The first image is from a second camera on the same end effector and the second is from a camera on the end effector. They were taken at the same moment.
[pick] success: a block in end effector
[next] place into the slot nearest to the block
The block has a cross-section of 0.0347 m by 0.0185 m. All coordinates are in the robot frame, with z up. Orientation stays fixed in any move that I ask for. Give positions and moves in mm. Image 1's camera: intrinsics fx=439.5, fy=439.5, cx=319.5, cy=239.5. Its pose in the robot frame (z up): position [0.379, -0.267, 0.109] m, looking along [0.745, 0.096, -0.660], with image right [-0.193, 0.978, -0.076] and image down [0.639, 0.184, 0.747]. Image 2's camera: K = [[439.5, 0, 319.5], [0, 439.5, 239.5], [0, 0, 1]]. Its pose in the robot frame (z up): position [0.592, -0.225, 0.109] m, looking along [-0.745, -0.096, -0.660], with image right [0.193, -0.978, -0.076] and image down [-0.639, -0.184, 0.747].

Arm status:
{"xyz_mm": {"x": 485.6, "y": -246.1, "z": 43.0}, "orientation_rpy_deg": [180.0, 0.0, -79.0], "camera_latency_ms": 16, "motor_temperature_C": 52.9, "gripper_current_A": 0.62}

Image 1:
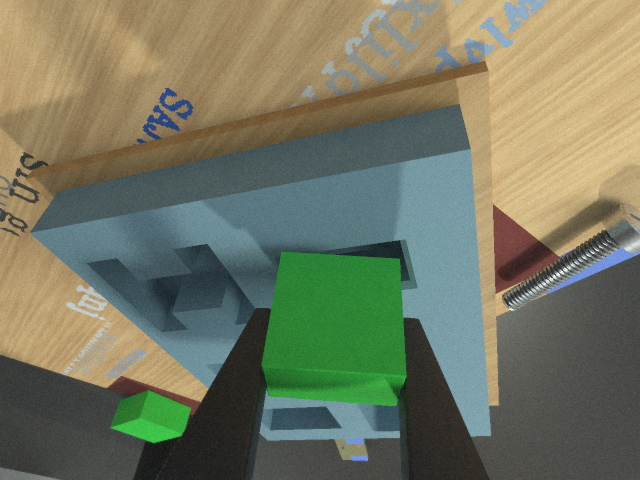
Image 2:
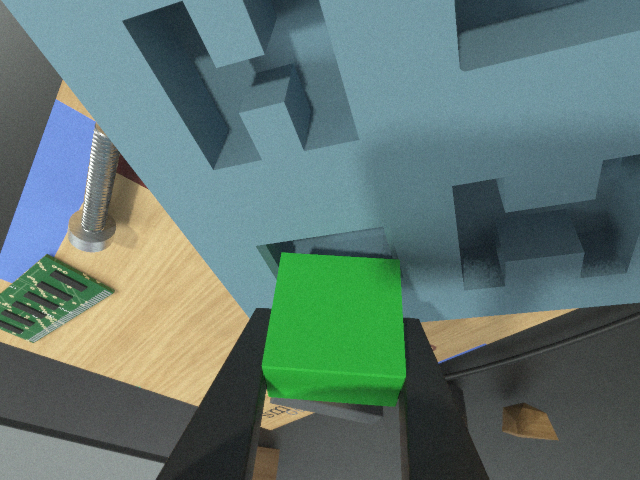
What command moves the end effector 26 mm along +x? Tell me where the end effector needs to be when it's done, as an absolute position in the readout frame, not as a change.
{"x": 511.6, "y": -246.1, "z": 43.0}
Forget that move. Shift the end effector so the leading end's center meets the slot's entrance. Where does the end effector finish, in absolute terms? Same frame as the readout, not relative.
{"x": 487.8, "y": -242.9, "z": 40.7}
